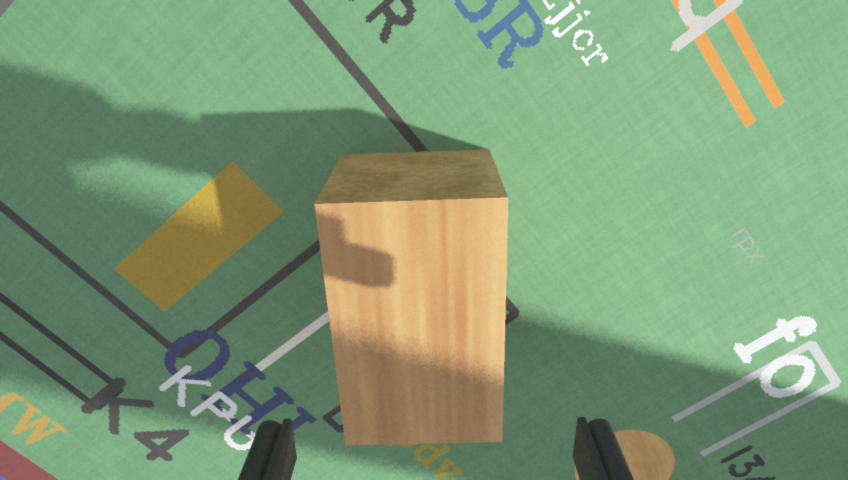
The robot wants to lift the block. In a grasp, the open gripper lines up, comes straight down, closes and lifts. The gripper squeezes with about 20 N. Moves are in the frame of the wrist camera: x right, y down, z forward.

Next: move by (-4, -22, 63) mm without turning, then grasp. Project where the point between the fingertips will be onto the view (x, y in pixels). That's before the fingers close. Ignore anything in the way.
(417, 298)

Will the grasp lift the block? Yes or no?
Yes
